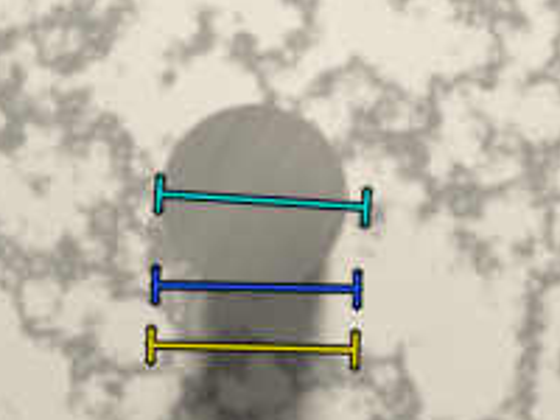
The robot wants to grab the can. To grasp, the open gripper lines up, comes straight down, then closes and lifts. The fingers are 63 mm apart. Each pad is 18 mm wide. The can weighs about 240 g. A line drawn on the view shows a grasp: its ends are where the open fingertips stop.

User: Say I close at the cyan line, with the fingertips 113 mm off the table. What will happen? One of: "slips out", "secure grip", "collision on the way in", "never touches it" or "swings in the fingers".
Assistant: secure grip
